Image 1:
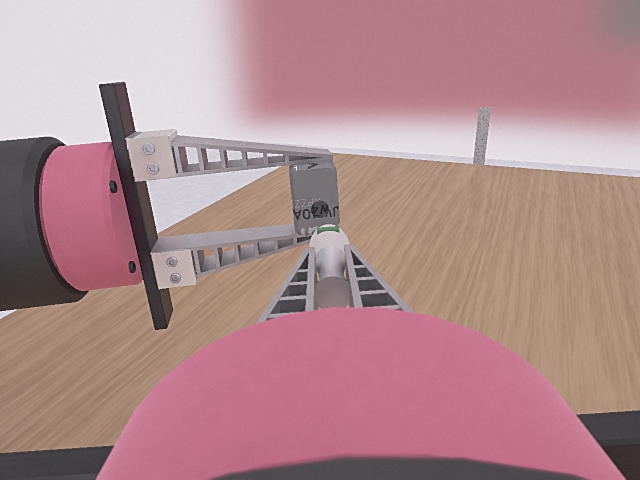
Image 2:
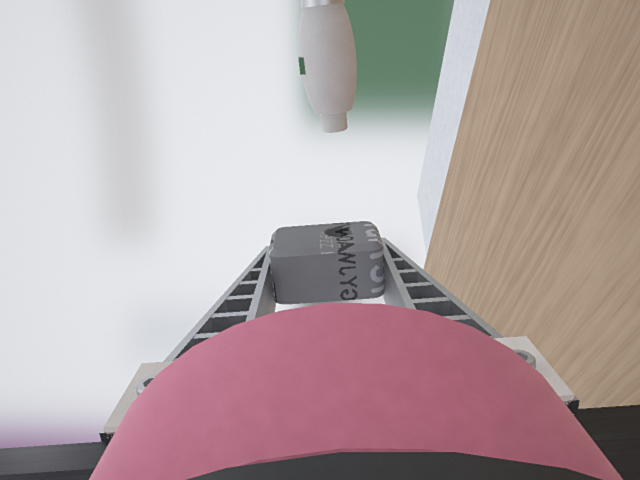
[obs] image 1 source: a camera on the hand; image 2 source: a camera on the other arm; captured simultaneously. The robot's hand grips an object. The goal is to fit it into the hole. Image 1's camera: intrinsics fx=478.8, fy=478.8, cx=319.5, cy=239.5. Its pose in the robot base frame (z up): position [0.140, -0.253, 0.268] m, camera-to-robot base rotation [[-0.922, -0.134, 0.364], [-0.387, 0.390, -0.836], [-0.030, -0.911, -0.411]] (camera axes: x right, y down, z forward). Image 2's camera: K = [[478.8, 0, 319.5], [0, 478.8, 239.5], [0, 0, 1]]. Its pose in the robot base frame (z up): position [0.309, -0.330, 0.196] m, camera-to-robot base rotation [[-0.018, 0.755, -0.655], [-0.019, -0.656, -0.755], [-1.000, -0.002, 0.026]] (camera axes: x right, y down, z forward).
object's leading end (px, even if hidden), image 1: (328, 233)
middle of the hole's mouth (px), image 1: (319, 209)
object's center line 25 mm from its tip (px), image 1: (330, 256)
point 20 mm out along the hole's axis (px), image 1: (323, 224)
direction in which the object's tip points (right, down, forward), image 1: [-0.01, -0.32, 0.95]
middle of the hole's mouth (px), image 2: (338, 231)
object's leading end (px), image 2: (335, 129)
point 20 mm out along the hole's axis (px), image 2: (334, 162)
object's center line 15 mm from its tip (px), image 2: (329, 70)
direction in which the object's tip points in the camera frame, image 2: [0.11, 0.90, 0.43]
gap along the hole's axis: 28.5 mm
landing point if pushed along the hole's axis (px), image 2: (340, 229)
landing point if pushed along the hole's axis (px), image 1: (323, 211)
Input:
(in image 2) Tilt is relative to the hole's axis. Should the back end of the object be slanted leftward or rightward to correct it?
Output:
It should be slanted rightward.
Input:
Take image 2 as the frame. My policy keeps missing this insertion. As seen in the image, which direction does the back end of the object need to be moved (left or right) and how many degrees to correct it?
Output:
Right, 2 degrees
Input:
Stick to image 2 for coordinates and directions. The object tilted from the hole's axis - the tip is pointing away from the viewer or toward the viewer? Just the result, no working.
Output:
away
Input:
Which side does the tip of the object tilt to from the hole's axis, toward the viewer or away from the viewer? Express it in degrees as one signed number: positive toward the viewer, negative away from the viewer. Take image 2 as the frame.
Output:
-3
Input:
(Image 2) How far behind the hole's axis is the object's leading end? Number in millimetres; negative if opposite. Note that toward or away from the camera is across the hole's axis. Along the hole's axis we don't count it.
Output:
1.3
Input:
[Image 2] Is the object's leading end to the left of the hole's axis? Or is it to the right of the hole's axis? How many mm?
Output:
0.7 mm right
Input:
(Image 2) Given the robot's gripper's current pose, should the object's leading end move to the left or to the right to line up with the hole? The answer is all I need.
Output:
left
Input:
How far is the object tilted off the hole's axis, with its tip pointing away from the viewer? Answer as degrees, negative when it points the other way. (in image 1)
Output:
3
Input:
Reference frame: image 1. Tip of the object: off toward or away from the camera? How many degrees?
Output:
Away, 3°
